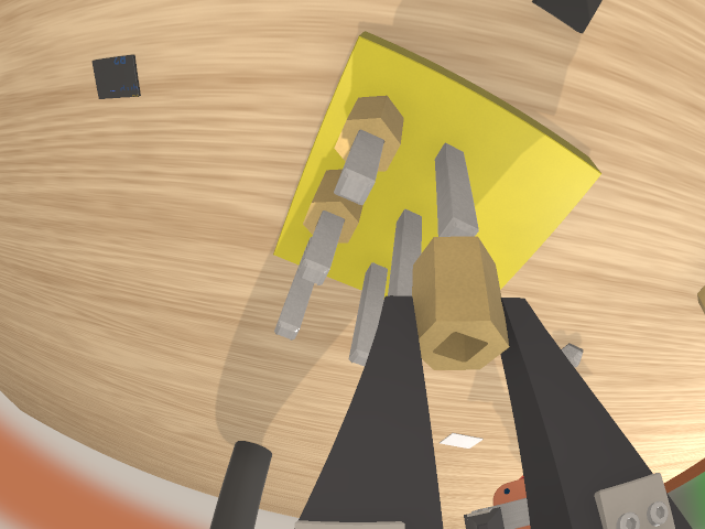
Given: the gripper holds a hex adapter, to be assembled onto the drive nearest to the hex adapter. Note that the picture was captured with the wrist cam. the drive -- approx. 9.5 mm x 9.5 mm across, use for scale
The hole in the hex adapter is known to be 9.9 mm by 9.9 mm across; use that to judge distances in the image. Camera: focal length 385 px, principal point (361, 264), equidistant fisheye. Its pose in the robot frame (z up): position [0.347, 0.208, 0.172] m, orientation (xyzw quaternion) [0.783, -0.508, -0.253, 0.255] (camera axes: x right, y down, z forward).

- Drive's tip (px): (458, 238)
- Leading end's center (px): (454, 263)
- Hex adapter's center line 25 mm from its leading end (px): (459, 336)
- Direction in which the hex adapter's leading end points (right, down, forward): [0.12, -0.69, 0.71]
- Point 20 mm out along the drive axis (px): (462, 284)
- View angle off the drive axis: 37 deg
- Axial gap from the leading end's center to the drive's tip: 10.4 mm
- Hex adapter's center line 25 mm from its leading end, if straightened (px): (458, 333)
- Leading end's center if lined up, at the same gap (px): (460, 260)
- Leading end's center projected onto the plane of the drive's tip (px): (452, 241)
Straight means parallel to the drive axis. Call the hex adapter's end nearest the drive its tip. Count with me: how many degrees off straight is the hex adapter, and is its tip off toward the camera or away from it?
3 degrees, toward the camera.
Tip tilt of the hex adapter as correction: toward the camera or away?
As correction, the tip should be tilted 3° away from the camera.
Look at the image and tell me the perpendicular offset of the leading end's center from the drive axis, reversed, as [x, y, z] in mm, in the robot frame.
[2.0, -1.0, 0.0]
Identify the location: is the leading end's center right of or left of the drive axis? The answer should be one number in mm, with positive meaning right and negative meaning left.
-1.9
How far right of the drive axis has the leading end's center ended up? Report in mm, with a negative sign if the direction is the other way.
-1.9
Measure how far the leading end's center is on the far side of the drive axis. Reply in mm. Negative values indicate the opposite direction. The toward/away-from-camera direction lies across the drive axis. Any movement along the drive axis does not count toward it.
1.1
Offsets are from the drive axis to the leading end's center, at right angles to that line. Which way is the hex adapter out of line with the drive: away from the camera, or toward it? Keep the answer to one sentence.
It is out of line away from the camera.
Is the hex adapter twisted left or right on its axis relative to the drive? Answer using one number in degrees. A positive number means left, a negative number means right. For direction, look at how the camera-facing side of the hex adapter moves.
0
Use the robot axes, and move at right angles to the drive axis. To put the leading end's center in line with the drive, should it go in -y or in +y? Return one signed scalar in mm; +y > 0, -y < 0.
-1.0
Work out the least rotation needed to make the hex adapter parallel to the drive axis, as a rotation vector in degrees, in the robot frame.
[-2, 2, 0]
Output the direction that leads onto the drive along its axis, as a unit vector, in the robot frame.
[0.00, 0.00, -1.00]
